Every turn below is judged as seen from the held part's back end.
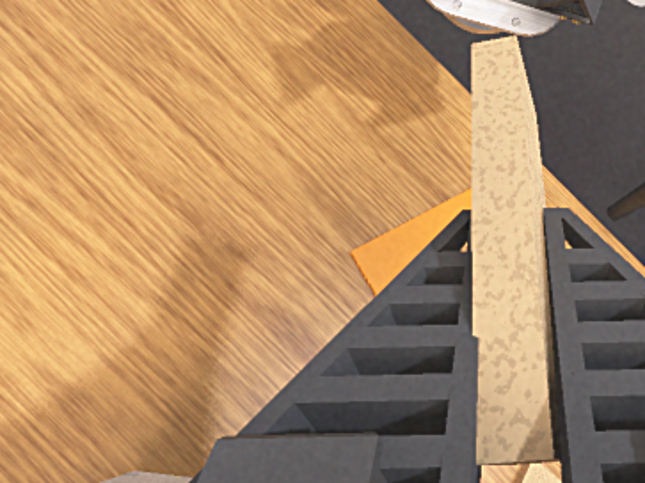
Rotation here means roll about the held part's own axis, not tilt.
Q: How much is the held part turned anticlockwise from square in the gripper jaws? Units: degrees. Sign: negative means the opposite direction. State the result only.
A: 11
